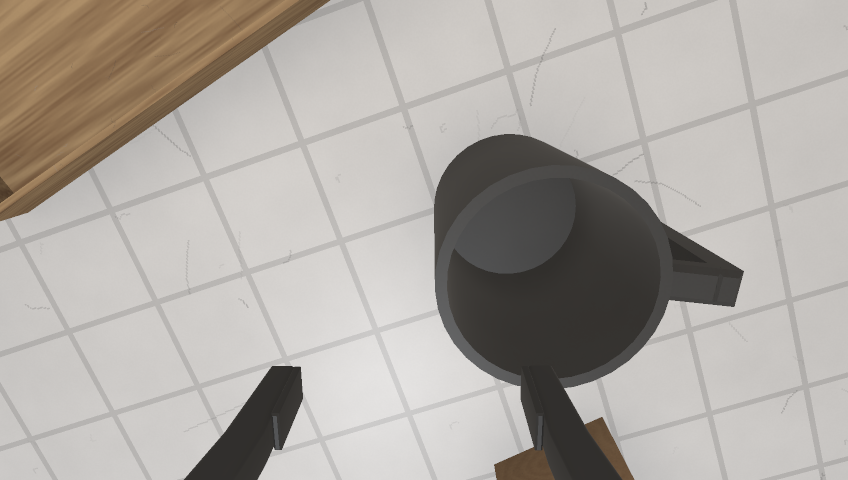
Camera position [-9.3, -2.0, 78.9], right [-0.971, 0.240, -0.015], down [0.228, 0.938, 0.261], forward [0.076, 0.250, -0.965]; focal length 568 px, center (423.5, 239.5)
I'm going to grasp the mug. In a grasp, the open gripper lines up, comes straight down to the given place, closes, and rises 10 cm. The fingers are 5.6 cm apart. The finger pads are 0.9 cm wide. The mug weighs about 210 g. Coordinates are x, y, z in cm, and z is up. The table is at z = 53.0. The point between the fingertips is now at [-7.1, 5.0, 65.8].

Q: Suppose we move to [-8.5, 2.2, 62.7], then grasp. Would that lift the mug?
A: Yes
